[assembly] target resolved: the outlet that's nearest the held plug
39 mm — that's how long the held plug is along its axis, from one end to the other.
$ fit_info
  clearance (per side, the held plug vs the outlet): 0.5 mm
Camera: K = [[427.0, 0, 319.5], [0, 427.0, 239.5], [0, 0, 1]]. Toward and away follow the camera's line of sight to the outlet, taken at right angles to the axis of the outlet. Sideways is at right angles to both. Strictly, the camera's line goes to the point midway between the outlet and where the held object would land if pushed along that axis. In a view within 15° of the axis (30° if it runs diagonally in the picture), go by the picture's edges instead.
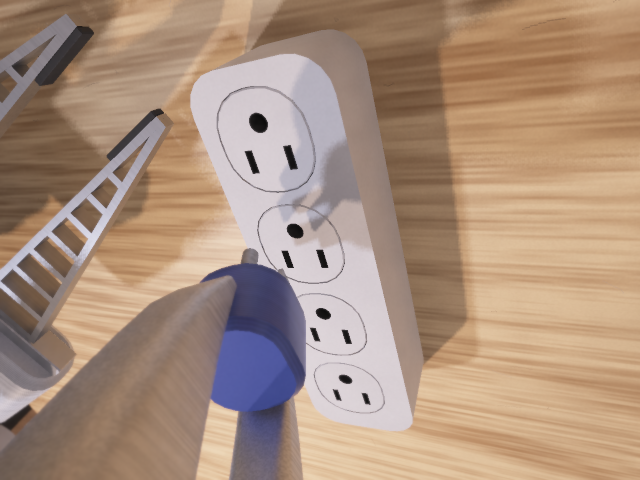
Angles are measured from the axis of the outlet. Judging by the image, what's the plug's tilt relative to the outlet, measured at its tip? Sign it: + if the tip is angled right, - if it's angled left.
-17°
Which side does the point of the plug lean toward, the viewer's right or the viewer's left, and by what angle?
The viewer's left, 17°
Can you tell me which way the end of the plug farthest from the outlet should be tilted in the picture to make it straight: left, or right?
Left
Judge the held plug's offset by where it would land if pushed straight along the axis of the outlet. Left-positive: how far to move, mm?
-7 mm
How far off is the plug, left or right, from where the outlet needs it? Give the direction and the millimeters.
7 mm left
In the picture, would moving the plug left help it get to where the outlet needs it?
No
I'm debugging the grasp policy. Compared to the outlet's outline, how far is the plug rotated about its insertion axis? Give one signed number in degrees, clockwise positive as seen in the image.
-3°
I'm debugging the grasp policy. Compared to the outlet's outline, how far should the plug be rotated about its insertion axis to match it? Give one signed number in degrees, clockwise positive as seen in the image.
3°
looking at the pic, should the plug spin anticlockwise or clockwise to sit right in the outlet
clockwise
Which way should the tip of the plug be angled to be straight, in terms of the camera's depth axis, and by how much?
Toward the camera, 13°
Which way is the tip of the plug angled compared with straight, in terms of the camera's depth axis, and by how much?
Away from the camera, 13°
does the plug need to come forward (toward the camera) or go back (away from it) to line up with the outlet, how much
forward, 4 mm
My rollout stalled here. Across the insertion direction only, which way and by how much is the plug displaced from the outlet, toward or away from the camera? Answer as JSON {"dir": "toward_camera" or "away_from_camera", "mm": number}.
{"dir": "away_from_camera", "mm": 4}
